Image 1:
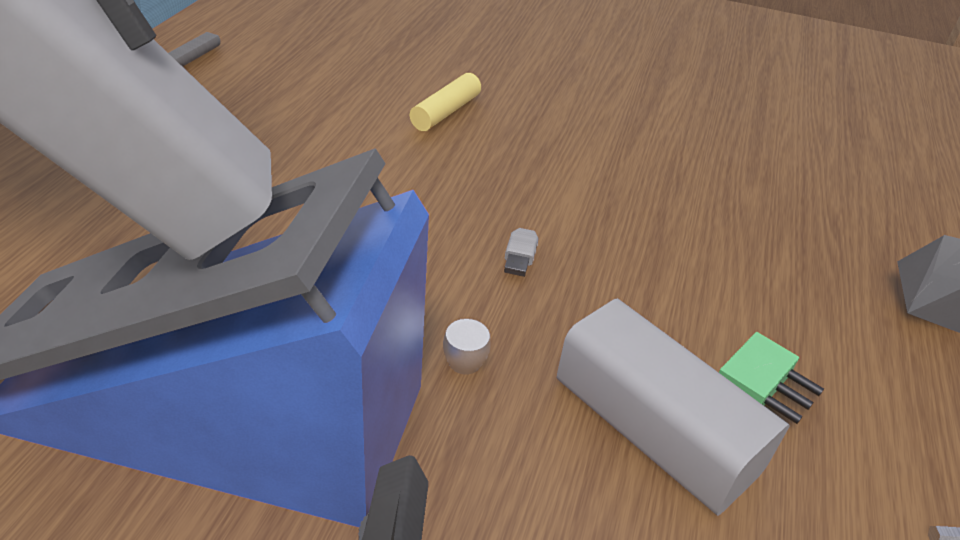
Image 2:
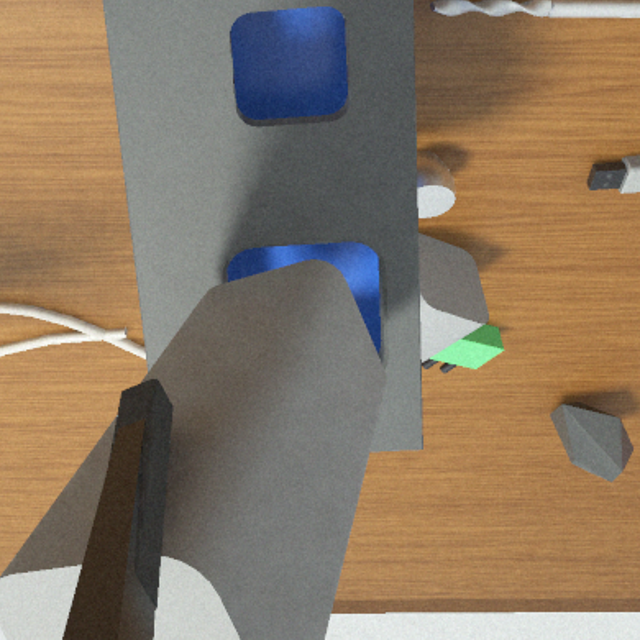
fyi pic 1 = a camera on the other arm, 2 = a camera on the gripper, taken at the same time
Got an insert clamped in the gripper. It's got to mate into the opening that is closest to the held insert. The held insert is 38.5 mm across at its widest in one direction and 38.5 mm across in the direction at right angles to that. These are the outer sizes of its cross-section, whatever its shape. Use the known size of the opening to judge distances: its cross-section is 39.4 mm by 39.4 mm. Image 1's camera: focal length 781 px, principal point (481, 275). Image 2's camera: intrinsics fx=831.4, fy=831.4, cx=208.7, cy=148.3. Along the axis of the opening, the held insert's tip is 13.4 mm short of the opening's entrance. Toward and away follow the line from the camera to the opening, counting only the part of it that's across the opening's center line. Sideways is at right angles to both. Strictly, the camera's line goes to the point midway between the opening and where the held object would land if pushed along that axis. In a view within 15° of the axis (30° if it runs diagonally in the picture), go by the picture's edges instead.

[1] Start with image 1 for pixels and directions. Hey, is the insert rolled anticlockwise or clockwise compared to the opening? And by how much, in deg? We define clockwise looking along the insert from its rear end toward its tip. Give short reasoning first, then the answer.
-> Across its tip, its midline runs from (185, 229) to (271, 173)
Matched to the opening, that would run from (188, 216) to (268, 187)
So it's rolled about 20° anticlockwise
=> 20° anticlockwise
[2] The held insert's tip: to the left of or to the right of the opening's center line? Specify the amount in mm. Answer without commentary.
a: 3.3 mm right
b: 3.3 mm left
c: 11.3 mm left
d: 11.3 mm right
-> b
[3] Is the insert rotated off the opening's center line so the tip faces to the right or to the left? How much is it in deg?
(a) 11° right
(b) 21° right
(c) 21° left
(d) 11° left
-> a
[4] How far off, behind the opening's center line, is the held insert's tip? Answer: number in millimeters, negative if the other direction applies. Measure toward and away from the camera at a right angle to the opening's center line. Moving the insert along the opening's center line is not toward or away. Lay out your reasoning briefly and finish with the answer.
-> Image 1: tip at (227, 202), opening at (257, 224)
Image 2: tip at (291, 343), opening at (306, 317)
Let g be the gap along the axis, d the offset away from image 1's camera, and s the offset to the right in image 1
s ≈ -3.3 mm
In image 1 it looks 11.9 mm out along the axis: 0.95 g + 0.3 d = 11.9
In image 2 it looks -4.4 mm across the axis (right is positive): 0.75 d + 0.66 s = -4.4
Solving: g = 13.5 mm, d = -3.0 mm
=> -3.0
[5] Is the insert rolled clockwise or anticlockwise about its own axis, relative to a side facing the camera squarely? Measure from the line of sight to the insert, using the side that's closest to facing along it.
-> clockwise
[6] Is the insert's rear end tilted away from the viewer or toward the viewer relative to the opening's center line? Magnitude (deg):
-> 12° toward
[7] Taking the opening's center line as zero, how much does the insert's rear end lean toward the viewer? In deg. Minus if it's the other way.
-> 12
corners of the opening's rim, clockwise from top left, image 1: (242, 207), (319, 178), (274, 244), (191, 271)
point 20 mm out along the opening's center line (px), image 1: (222, 179)
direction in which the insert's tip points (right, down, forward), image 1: [0.49, 0.54, 0.69]
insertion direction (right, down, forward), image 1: [0.46, 0.74, 0.50]
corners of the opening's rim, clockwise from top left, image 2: (223, 251), (381, 241), (386, 381), (236, 388)
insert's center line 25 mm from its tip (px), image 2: (264, 401)
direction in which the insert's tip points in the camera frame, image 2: [0.32, -0.30, 0.90]
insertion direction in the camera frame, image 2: [0.05, -0.28, 0.96]
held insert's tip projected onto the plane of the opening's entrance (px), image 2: (289, 317)
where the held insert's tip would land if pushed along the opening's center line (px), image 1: (251, 231)
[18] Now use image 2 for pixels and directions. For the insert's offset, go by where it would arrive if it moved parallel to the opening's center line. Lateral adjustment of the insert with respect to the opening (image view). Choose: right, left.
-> Right
